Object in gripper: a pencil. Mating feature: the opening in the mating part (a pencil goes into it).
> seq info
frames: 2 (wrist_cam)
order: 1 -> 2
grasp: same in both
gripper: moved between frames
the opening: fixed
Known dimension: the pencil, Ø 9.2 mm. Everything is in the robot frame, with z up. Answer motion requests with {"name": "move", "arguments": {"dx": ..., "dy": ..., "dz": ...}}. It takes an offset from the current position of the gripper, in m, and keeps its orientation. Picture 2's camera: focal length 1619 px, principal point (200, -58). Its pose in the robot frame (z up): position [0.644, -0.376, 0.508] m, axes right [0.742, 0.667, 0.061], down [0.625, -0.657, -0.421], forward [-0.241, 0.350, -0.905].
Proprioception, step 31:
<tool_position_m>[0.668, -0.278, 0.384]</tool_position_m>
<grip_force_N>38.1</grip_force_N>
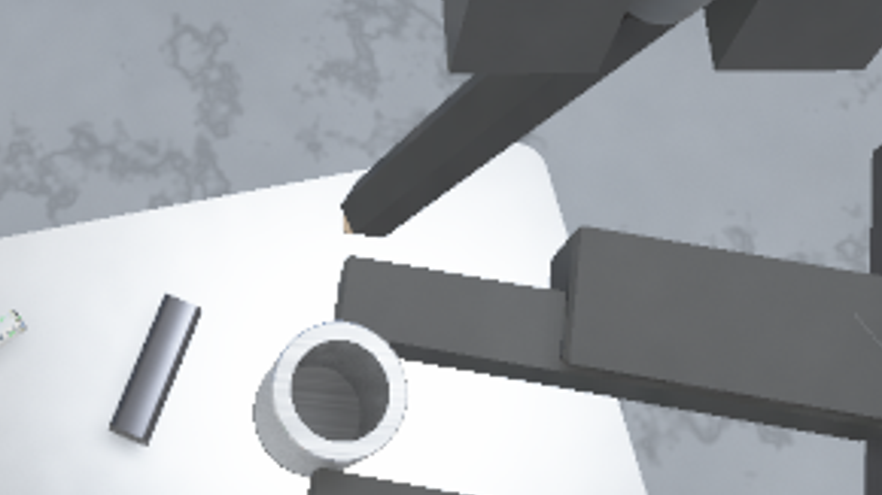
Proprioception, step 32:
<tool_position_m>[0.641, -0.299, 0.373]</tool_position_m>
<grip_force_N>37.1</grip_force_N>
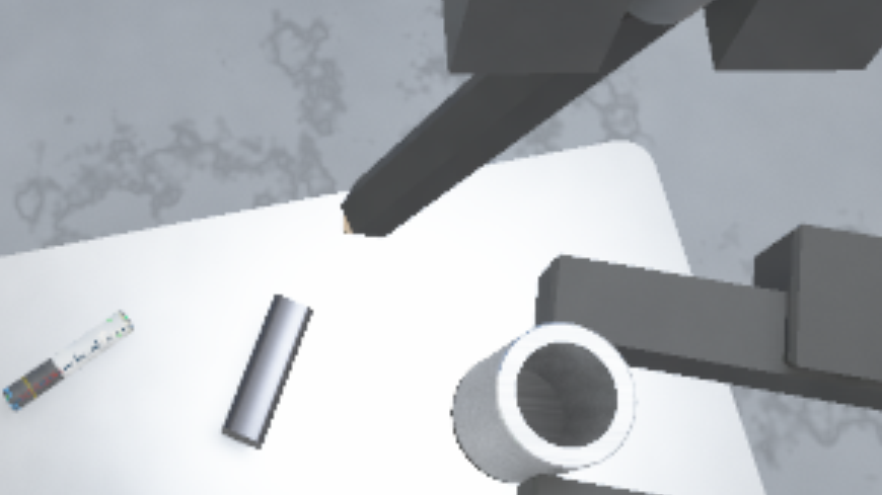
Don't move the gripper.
{"name": "move", "arguments": {"dx": 0.000, "dy": 0.000, "dz": 0.000}}

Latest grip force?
37.1 N
